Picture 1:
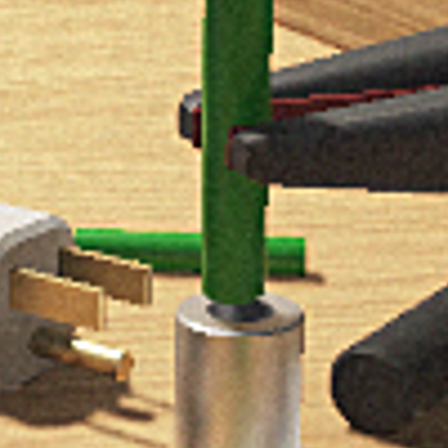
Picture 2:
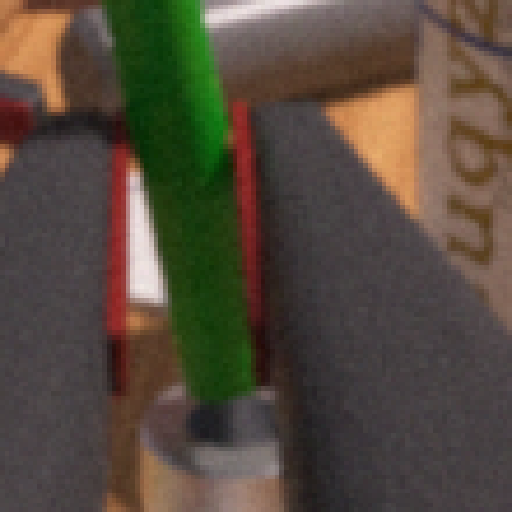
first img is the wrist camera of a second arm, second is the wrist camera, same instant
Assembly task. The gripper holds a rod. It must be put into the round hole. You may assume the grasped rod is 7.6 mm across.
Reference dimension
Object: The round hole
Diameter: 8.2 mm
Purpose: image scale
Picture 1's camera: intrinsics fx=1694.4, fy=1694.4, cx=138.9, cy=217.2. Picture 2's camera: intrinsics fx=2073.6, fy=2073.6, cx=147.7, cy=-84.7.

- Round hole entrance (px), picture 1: (240, 309)
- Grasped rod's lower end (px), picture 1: (232, 288)
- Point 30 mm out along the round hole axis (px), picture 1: (248, 62)
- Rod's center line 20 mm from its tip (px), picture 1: (235, 135)
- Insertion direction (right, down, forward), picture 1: [-0.01, 0.95, 0.30]
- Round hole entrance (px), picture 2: (236, 420)
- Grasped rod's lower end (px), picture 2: (230, 379)
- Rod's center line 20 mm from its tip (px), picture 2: (181, 146)
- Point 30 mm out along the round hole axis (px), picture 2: (225, 73)
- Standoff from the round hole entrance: 3.0 mm
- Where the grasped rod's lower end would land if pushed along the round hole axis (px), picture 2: (231, 412)
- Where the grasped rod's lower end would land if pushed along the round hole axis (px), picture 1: (232, 312)
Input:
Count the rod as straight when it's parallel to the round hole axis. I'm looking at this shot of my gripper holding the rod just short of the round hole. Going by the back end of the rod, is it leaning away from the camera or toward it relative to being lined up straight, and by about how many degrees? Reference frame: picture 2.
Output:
Away from the camera, 5°
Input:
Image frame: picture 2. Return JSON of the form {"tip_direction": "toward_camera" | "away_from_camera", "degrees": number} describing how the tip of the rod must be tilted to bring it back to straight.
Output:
{"tip_direction": "away_from_camera", "degrees": 5}
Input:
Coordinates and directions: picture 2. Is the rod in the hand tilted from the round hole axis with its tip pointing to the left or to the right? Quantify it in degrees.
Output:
9 deg right
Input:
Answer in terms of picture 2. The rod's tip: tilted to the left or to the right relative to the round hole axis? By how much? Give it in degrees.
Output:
9 deg right
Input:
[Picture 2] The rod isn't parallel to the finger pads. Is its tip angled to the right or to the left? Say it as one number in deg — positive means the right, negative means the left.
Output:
+9
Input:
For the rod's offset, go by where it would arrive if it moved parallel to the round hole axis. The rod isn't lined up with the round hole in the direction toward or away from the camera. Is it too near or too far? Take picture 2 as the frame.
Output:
Too far
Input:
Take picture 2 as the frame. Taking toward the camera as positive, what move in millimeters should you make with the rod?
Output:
1.3 mm
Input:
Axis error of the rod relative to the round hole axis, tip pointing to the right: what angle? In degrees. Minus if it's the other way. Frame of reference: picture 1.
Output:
+1
